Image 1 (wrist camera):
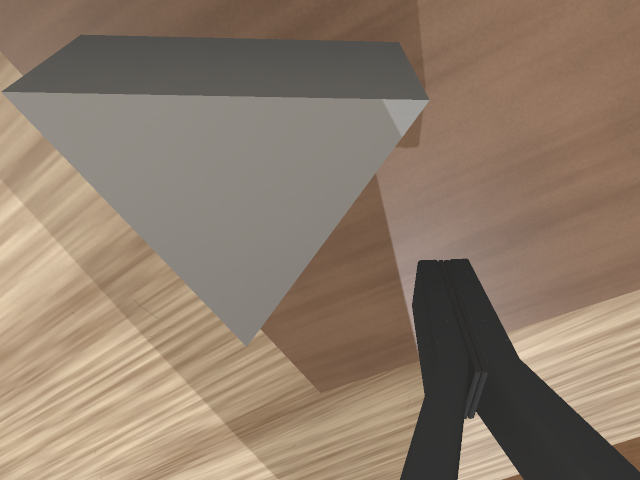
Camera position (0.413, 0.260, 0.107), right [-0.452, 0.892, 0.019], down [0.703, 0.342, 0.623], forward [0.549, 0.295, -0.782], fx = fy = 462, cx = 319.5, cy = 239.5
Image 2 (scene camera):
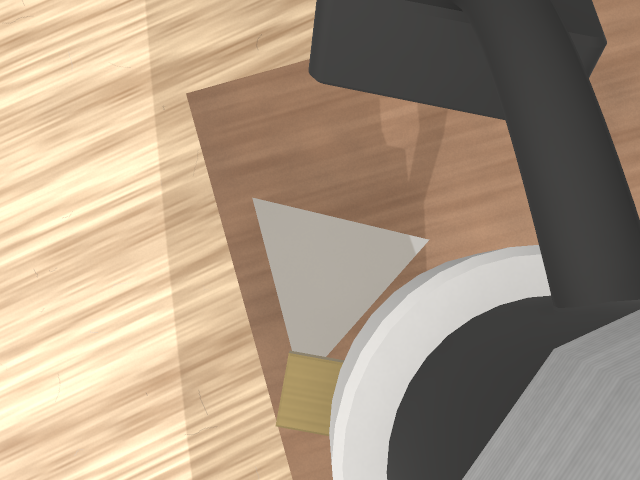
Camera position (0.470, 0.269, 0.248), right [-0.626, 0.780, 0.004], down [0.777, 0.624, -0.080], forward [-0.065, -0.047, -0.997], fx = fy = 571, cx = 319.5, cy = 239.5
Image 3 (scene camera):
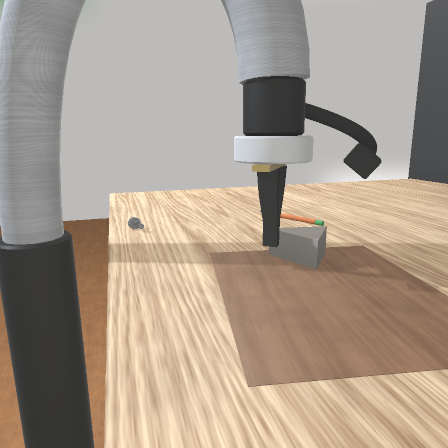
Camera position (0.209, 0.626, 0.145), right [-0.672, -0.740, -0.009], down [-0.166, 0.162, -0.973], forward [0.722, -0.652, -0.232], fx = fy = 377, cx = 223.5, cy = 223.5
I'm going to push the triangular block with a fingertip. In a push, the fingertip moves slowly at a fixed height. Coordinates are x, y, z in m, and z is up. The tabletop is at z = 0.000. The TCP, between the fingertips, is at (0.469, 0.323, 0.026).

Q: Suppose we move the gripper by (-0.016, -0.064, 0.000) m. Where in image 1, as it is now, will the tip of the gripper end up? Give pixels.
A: (206, 118)

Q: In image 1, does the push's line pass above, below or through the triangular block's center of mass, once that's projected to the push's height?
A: Above it

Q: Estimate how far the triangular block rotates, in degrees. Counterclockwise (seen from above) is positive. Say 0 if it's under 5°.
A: 40
